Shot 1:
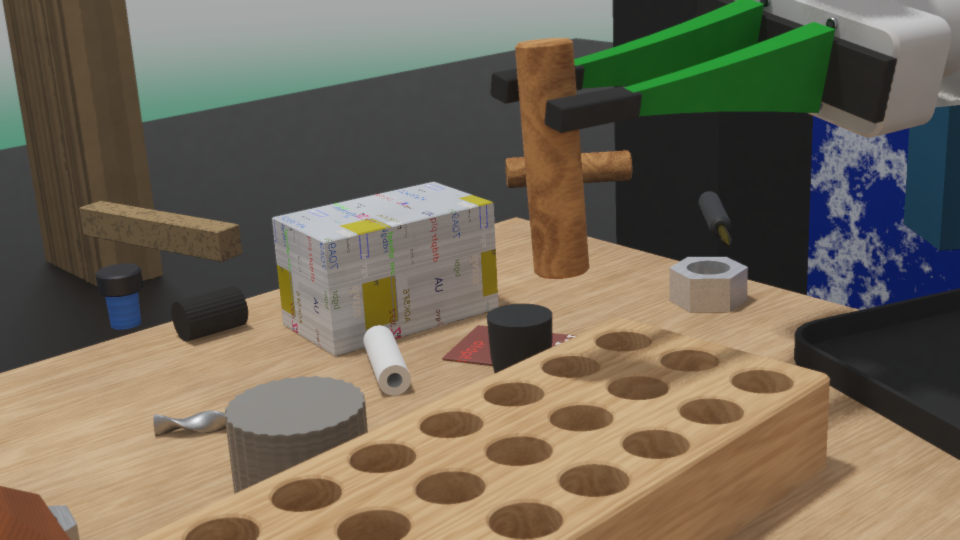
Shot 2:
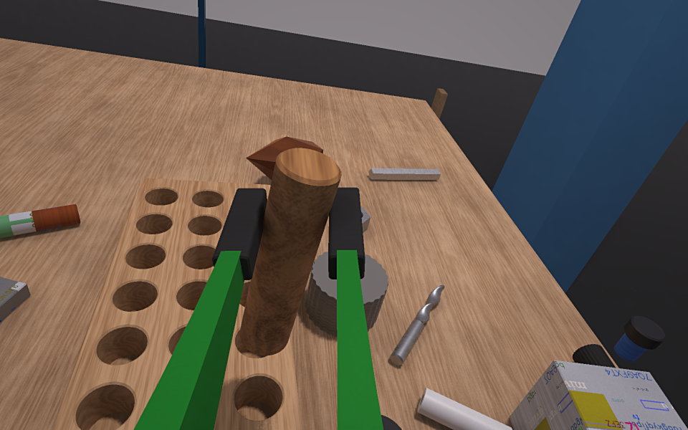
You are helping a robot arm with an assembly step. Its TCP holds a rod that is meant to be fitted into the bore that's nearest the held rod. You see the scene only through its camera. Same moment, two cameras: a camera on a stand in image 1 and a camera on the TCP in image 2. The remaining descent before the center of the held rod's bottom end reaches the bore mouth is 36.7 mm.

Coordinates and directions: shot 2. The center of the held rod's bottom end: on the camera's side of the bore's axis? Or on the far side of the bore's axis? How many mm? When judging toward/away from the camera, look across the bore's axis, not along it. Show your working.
Shot 2: bottom at (264, 335), bore at (258, 396)
Shot 1: bottom at (561, 272), bore at (571, 365)
Let g be the gap along the axis, d the offset away from shot 2's camera, and s the offset to the right in shot 2
s ≈ -0.9 mm
In shot 2 it looks 22.0 mm out along the axis: 0.51 g + 0.86 d = 22.0
In shot 1 it looks 32.5 mm out along the axis: 0.92 g - 0.26 d + 0.3 s = 32.5
Solving: g = 36.7 mm, d = 3.8 mm
Answer: far side, 3.8 mm
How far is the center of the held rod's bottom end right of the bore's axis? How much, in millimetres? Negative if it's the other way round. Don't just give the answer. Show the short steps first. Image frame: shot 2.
Bottom at (264, 335), bore at (258, 396)
Gap along the axis ≈ 36.7 mm
Pushed straight in, it lands at (257, 388)
Its miss has a component of 2.1 px left
Scale that way ≈ 2.28 px/mm
Offset = 2.1 / 2.28 = 0.9 mm
Answer: -0.9
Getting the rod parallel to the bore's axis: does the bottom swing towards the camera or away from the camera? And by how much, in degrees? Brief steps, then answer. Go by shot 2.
Bottom at (264, 335)
50 mm back along its center line: (289, 242)
If it were straight, that would be at (276, 239)
The difference has a component of 1.2 px towards the camera
At about 1.93 px/mm, that's 1.2 / 1.93 = 0.6 mm
Its top leans asin(0.6 / 50) = 1° that way, so its bottom points away from the camera
Answer: towards, 1°
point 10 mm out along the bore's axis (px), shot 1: (570, 339)
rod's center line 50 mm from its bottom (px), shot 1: (550, 131)
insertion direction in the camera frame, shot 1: [0.05, 0.95, 0.32]
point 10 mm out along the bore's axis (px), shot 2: (260, 383)
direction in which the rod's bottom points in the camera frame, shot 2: [-0.27, 0.78, 0.57]
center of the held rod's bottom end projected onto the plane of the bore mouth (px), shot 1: (564, 368)
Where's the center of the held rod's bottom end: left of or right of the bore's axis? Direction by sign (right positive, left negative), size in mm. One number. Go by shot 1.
-2.3
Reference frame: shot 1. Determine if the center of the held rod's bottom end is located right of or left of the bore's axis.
left
